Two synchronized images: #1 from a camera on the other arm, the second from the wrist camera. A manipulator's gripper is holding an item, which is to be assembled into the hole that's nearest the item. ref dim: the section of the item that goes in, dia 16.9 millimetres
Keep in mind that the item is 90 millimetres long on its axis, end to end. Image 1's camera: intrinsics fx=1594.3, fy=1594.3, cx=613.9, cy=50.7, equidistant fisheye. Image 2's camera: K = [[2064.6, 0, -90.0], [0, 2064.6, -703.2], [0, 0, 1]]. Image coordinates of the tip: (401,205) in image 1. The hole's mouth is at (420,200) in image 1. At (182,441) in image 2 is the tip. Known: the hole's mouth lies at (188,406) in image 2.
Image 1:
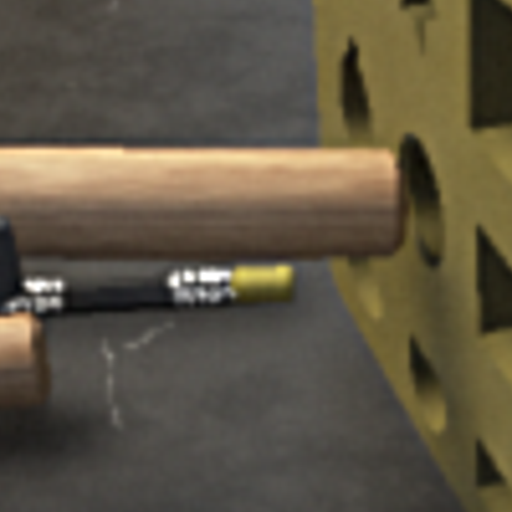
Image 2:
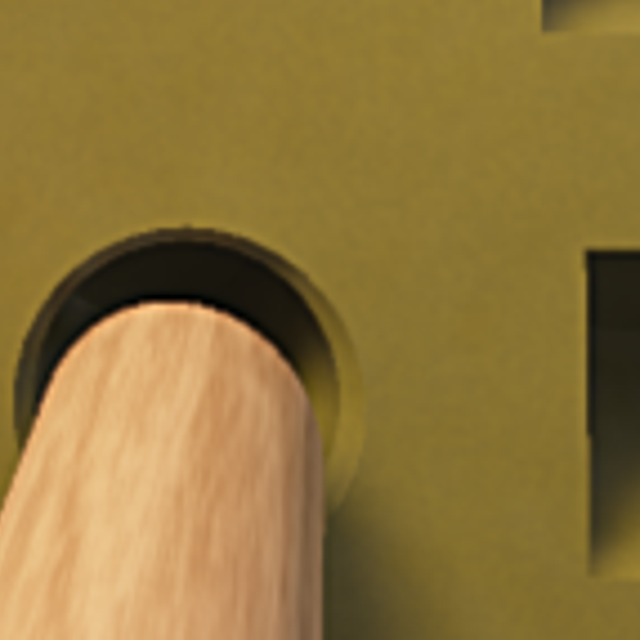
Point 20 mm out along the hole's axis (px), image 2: (229,592)
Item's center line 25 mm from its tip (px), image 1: (242,205)
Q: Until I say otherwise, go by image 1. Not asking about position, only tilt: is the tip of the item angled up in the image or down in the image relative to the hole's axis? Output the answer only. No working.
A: Down
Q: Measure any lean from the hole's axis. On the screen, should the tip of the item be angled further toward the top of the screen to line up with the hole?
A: Yes
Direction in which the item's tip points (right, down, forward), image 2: [0.20, 0.15, 0.97]
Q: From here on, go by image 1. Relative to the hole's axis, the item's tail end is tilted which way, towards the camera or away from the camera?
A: Away
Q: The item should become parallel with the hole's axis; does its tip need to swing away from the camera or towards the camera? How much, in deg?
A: 5 degrees away
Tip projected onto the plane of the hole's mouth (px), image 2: (177,417)
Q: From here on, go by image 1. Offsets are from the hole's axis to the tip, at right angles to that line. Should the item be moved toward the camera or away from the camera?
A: toward the camera
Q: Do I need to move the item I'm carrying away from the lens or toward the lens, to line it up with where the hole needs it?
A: I need to move it toward the lens.
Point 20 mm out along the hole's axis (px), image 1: (298,223)
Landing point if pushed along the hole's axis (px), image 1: (419,201)
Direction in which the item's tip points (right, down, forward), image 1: [0.95, 0.02, 0.30]
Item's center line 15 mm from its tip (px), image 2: (162,548)
